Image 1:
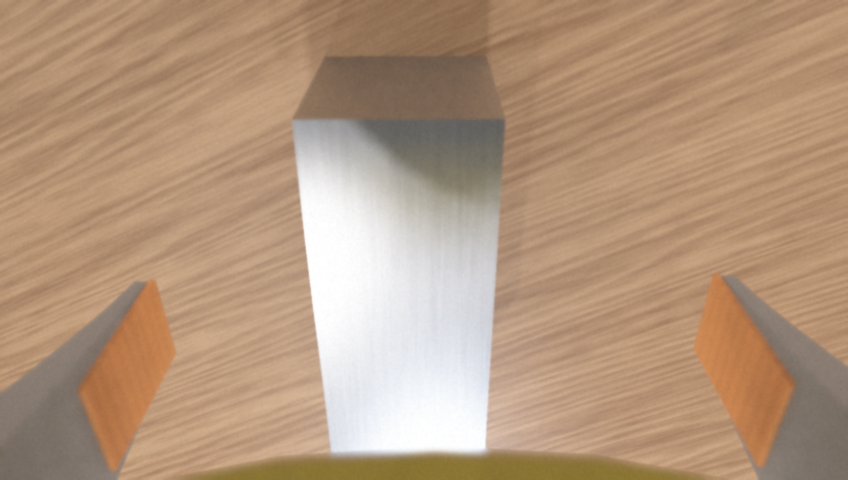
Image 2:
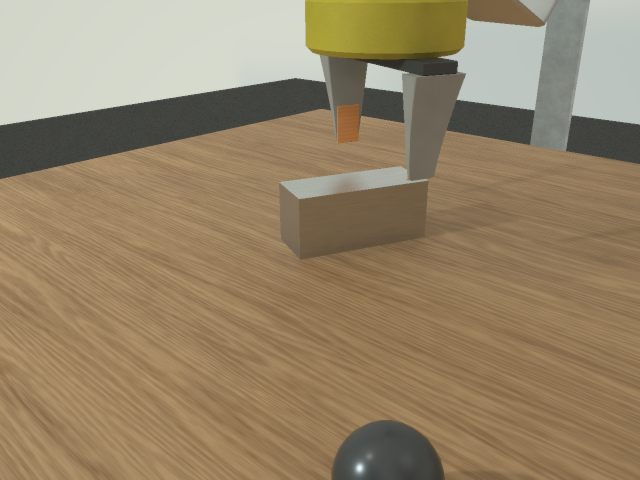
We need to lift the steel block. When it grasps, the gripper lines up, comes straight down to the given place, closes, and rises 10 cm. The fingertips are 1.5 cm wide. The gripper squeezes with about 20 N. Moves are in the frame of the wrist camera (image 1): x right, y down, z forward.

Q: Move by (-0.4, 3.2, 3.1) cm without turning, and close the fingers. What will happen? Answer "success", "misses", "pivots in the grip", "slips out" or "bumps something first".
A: misses
